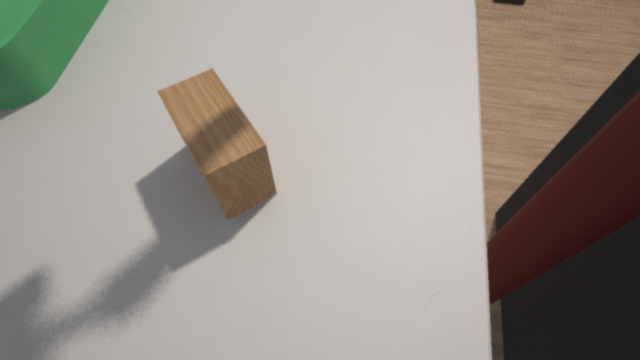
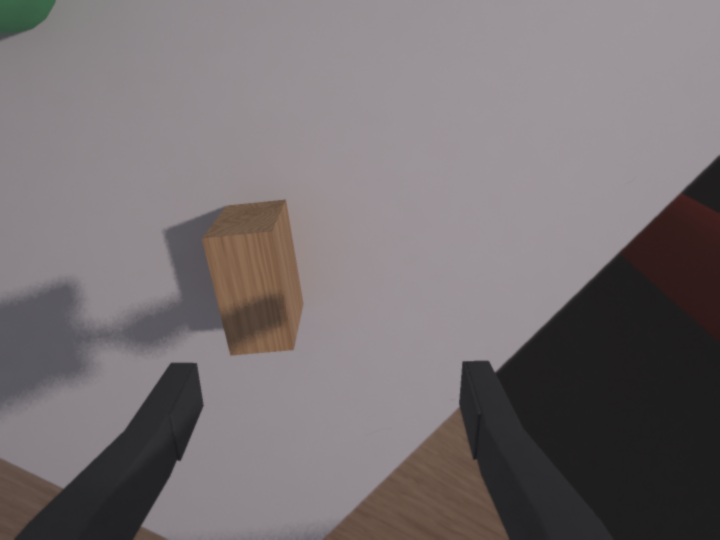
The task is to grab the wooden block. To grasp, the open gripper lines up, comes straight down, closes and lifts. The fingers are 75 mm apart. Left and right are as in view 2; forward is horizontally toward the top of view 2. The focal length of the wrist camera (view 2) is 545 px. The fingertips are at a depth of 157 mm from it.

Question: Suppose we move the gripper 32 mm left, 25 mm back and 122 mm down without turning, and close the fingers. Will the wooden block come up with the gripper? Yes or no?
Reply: Yes
